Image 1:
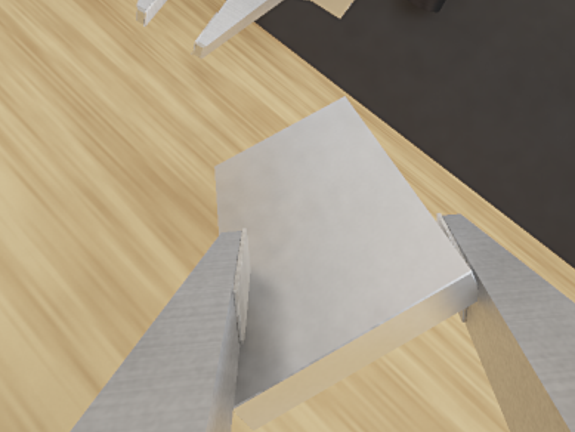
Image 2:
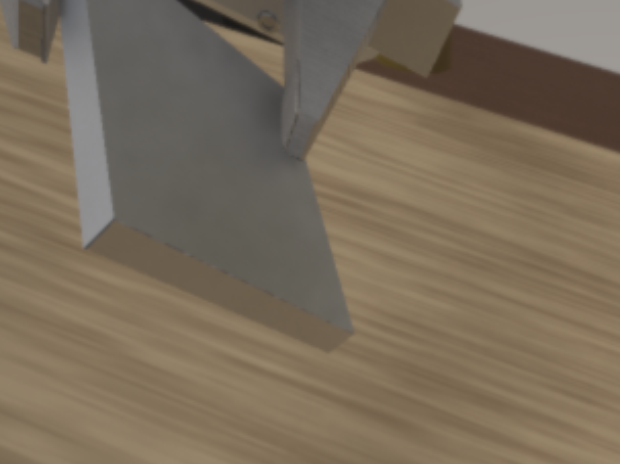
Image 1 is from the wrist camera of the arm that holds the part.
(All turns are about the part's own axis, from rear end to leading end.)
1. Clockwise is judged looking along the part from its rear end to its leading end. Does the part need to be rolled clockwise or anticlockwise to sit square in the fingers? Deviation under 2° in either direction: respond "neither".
Clockwise
